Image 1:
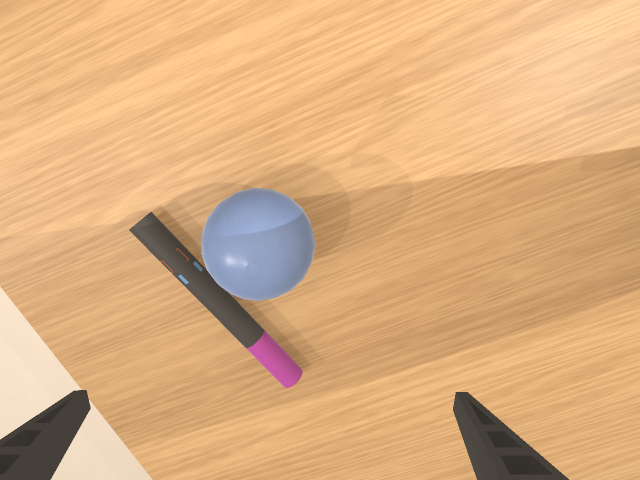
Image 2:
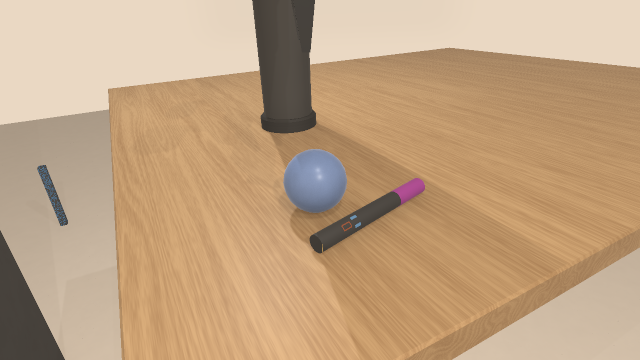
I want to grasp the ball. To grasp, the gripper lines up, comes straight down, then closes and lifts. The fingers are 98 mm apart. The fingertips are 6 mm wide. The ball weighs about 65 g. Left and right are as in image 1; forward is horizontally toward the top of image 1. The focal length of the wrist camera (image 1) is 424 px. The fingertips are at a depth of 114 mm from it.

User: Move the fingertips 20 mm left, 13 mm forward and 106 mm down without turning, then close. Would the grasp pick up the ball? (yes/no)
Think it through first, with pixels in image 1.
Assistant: Open fingertips: (149, 223) and (350, 225)
Their height above the table: 42 mm
Way in: clear.
The fingers overlap it by 14 mm from their tips.
They meet a corner or a slope.
That's too steep for friction to hold.
Answer: no
